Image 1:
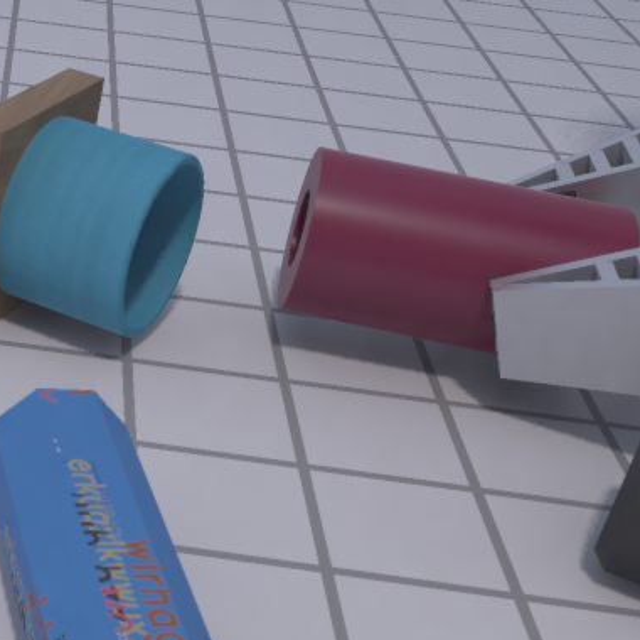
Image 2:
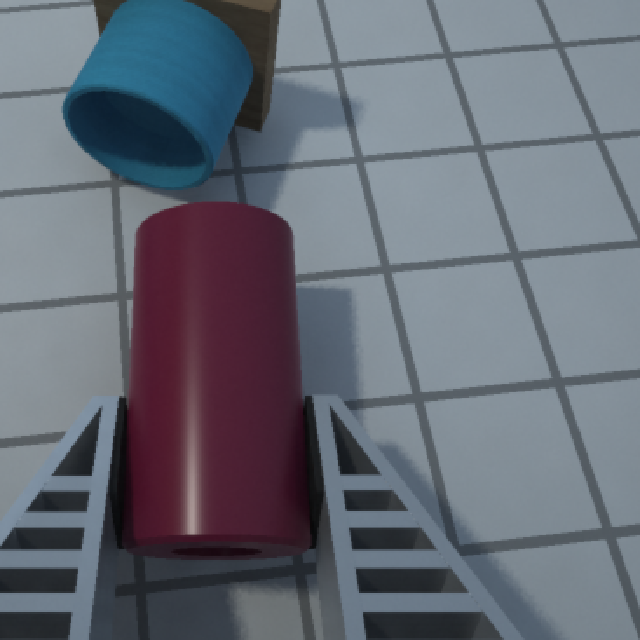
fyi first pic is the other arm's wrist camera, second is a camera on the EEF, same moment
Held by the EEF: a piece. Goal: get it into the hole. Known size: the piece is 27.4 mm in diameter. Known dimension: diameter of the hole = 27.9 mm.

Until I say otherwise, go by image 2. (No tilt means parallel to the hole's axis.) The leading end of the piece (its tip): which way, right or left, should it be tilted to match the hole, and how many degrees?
Right, 20.3°

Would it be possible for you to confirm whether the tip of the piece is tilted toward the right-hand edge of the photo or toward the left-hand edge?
It is tilted toward the left-hand edge.

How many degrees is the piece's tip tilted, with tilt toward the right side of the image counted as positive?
-20.3°

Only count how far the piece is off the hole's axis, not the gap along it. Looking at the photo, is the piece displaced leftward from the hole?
No

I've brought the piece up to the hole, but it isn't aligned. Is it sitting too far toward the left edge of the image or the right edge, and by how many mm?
The right edge, 20.1 mm

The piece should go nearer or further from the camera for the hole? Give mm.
Further, 6.7 mm.

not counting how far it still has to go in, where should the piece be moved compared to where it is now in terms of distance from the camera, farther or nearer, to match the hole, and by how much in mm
farther, 6.7 mm
